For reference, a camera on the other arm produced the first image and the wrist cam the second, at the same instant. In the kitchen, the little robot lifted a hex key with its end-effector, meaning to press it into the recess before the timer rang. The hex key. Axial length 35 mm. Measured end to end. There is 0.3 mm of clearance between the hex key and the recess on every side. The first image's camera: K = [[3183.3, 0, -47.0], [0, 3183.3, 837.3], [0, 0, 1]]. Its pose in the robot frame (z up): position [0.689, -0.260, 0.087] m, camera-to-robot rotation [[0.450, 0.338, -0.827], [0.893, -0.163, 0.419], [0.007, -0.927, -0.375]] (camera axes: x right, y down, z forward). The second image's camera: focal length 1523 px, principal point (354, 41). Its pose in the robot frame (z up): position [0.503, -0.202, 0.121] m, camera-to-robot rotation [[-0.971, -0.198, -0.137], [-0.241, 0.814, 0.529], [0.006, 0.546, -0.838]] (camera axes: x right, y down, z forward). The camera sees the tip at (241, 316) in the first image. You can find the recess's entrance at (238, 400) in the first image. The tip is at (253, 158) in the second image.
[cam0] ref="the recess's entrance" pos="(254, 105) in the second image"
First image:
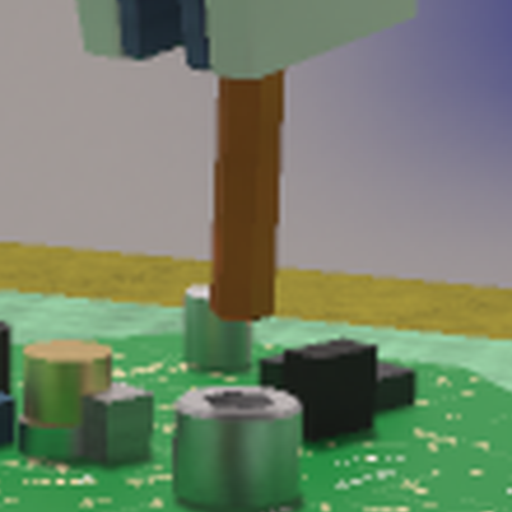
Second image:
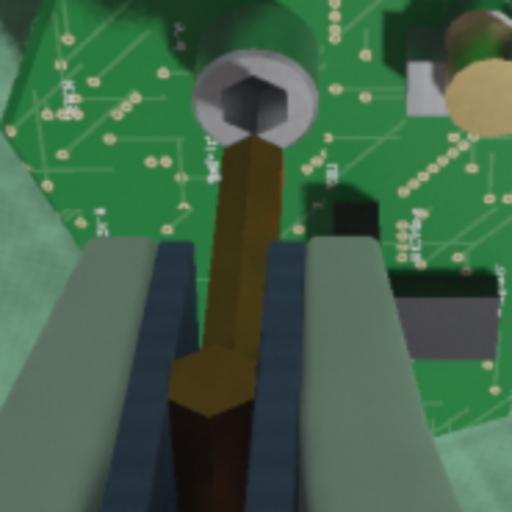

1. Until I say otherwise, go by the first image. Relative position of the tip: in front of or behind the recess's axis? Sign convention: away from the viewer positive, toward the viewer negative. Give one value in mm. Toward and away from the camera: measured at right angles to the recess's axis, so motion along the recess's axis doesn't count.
0.2

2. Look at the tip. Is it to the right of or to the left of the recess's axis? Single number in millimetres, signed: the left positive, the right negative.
0.1
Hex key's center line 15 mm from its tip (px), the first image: (250, 108)
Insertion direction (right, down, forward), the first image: [-0.01, 0.93, 0.38]
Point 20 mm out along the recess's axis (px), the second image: (239, 290)
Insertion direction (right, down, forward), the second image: [-0.01, -0.55, 0.84]
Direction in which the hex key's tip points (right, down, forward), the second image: [-0.01, -0.55, 0.84]
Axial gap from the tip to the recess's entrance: 6.2 mm
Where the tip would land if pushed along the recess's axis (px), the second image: (257, 107)
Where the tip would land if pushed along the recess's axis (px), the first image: (238, 399)

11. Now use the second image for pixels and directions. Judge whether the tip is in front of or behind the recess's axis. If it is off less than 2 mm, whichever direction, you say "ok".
ok
